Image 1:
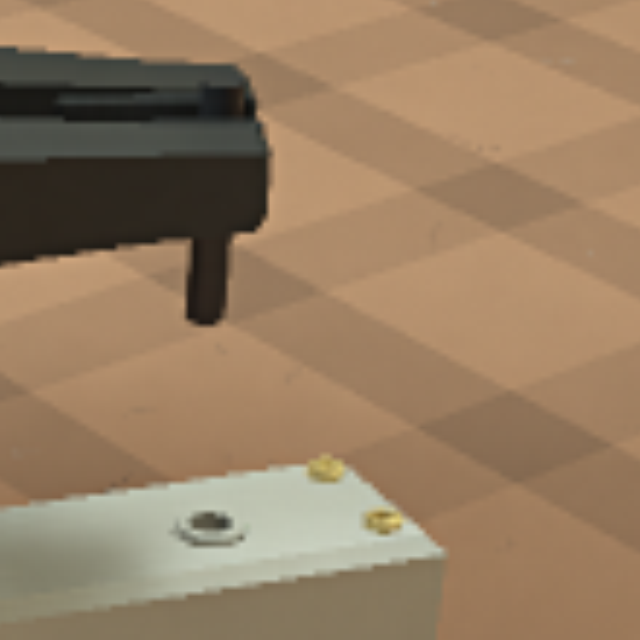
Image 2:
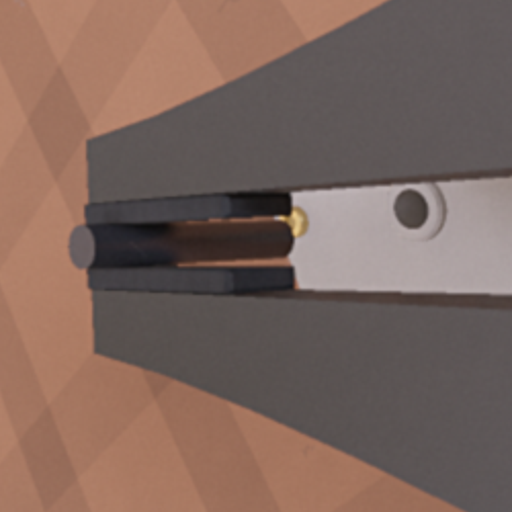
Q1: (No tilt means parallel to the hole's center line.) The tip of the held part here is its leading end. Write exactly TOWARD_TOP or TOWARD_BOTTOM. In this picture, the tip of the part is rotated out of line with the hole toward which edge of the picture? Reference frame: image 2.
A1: TOWARD_BOTTOM

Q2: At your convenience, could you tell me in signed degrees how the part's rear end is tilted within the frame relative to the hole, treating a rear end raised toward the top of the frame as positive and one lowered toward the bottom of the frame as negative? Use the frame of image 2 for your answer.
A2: +7°

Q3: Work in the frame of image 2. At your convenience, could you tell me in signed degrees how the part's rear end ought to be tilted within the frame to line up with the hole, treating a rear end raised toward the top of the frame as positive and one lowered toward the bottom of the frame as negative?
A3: -7°

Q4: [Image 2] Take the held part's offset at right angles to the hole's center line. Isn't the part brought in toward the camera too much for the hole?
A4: Yes
